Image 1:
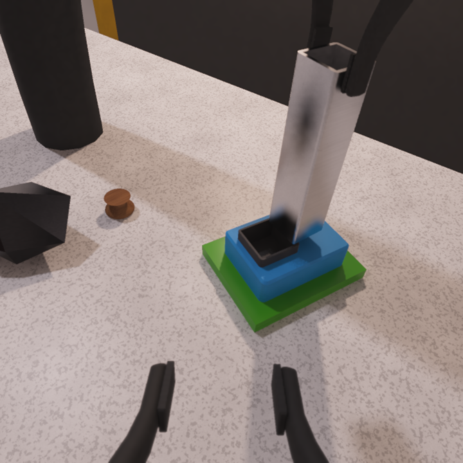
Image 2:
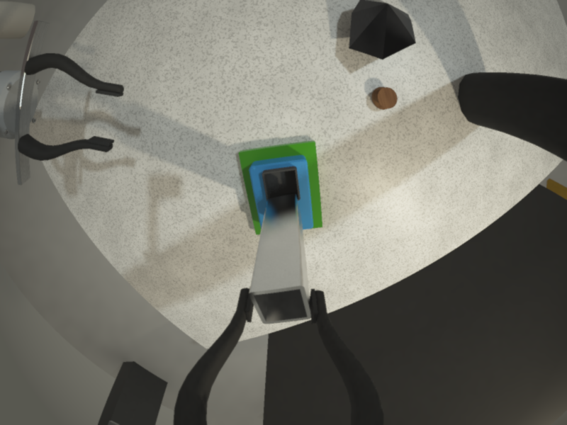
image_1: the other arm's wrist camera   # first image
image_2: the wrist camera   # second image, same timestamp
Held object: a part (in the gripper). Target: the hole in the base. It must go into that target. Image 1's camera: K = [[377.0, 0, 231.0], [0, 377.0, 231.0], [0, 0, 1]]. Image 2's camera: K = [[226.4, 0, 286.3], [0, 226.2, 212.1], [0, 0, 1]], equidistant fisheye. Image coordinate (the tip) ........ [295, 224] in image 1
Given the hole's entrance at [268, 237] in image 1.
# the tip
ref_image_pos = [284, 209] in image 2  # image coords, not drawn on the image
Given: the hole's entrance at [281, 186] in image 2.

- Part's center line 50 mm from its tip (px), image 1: [308, 171]
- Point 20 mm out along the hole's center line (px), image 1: [271, 217]
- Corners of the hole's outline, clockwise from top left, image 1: [240, 230], [274, 217], [297, 243], [262, 258]
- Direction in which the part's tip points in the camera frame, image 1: [-0.05, 0.69, 0.72]
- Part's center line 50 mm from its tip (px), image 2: [283, 236]
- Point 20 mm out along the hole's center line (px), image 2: [281, 194]
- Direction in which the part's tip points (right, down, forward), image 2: [0.00, -0.45, 0.89]
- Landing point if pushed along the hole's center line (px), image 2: [284, 208]
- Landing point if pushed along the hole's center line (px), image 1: [294, 226]
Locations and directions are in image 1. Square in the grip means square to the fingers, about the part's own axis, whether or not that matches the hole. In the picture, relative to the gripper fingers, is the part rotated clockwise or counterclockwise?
It's rotated counterclockwise.
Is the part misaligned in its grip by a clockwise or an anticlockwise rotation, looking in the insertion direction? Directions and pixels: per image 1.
Anticlockwise
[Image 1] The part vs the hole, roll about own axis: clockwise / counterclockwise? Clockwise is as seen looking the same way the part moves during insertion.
Counterclockwise
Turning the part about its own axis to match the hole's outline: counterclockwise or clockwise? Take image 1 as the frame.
Clockwise
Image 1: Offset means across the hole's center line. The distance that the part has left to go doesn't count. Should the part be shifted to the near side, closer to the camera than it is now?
Yes
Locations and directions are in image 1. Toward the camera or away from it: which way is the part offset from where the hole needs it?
Away
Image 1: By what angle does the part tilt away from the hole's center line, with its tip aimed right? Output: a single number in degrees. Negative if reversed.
-1
